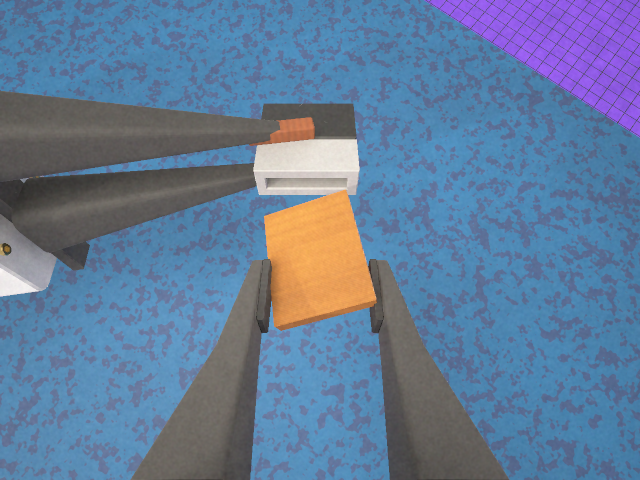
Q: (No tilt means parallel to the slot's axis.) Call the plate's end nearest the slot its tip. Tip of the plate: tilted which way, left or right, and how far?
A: 9° to the left
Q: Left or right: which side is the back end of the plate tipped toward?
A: Right
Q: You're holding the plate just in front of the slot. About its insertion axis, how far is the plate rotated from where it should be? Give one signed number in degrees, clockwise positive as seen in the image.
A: -17°
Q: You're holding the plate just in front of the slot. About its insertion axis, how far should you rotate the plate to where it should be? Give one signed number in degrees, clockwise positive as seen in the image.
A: +17°
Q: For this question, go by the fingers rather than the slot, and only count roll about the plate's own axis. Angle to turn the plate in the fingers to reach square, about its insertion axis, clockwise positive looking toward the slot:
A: +17°
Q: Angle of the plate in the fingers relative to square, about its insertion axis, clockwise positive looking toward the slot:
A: -17°
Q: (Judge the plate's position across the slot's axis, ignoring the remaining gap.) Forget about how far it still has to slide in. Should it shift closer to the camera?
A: No
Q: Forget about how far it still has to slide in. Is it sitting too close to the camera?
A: Yes
